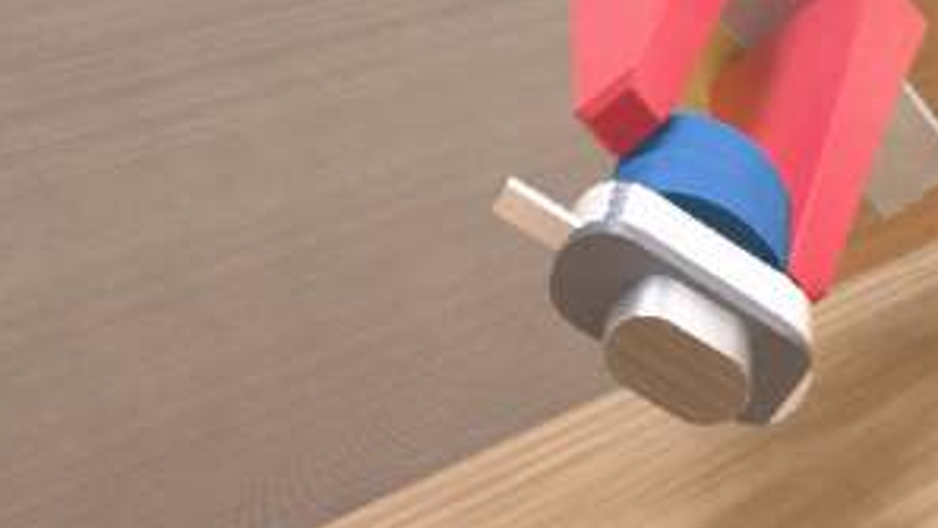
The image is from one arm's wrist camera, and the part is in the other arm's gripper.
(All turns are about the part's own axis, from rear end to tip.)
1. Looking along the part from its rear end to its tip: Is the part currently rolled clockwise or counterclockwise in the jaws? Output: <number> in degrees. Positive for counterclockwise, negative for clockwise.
-16

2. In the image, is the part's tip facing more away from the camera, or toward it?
toward
